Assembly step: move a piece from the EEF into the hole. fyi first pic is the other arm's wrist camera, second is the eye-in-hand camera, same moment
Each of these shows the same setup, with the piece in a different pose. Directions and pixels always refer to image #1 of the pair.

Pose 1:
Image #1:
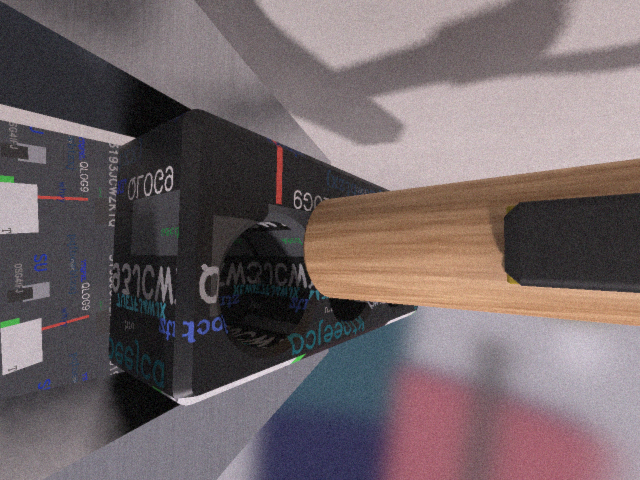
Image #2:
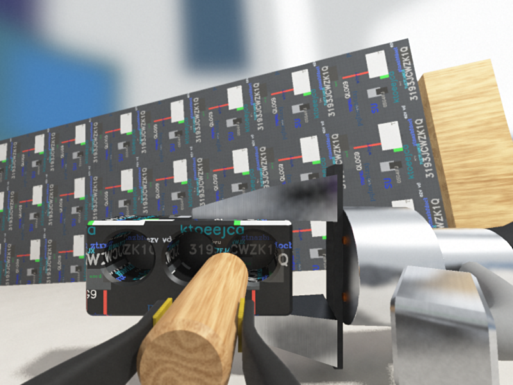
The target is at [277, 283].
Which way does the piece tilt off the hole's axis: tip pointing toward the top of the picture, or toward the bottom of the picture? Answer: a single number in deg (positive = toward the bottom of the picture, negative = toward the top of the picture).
1
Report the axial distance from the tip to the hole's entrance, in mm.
3

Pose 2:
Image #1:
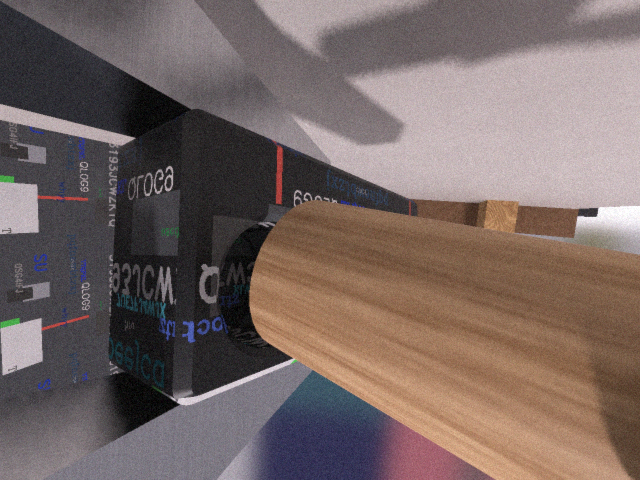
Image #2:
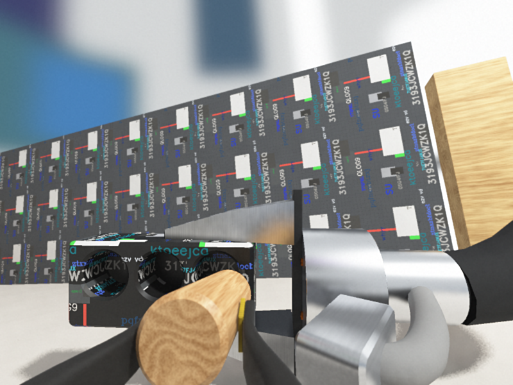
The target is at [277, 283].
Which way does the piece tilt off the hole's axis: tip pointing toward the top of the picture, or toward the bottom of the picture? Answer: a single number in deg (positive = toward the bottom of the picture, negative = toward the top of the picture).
-13
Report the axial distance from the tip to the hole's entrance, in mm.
16

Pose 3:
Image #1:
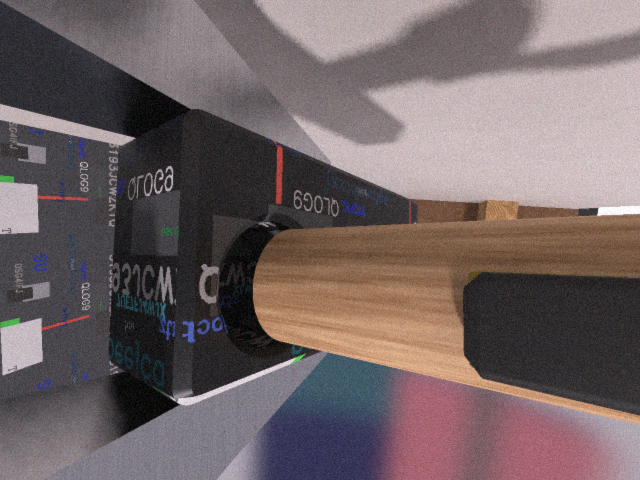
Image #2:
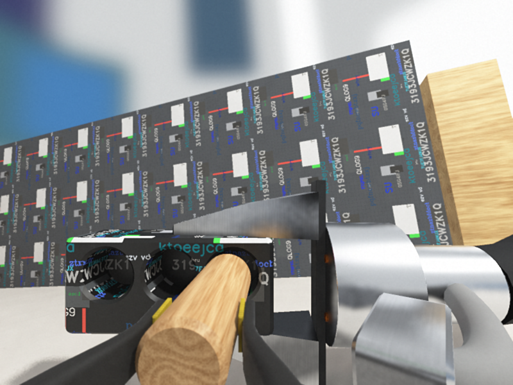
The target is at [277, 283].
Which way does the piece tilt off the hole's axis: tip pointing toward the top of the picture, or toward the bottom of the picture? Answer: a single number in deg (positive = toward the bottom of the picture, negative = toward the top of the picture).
0
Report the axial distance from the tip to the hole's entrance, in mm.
1

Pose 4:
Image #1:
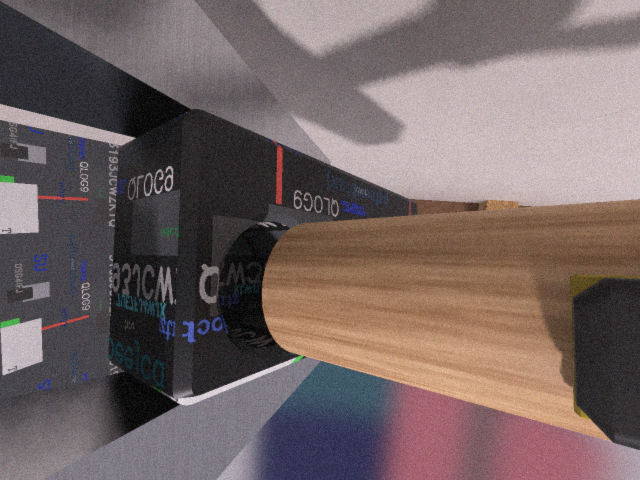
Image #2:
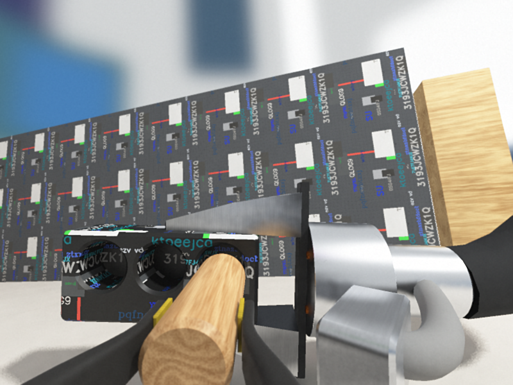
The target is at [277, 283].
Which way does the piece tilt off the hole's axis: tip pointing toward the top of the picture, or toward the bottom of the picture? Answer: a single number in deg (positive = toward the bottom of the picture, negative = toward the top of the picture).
0
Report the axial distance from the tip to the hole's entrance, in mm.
10

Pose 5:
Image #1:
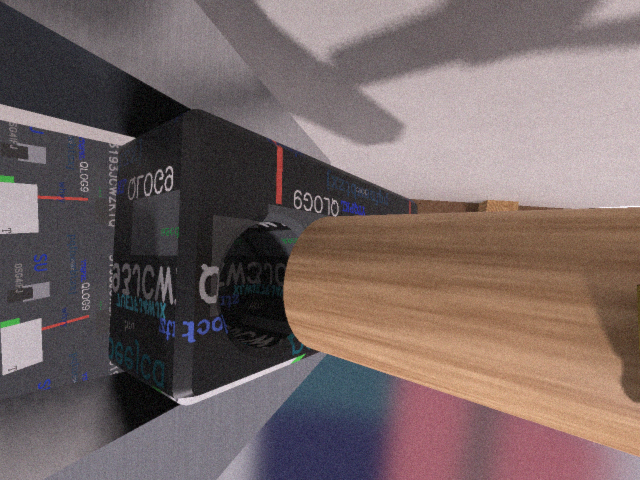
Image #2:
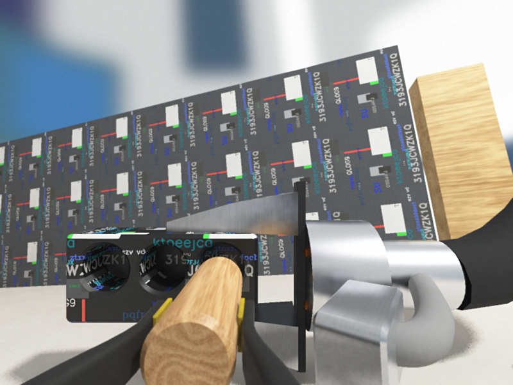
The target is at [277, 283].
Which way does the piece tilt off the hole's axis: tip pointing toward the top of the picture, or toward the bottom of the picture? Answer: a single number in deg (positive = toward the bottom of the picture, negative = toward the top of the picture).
-3
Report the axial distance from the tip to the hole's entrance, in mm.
15
